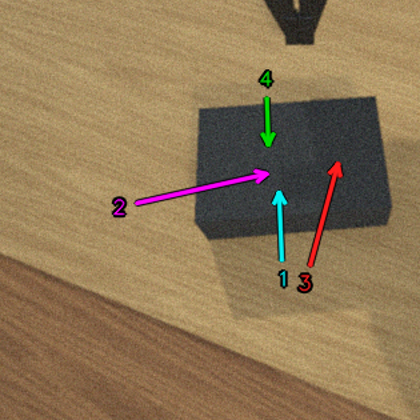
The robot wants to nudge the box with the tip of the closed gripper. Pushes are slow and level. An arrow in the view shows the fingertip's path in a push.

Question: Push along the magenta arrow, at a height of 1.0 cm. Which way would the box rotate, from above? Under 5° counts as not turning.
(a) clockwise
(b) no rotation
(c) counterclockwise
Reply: b
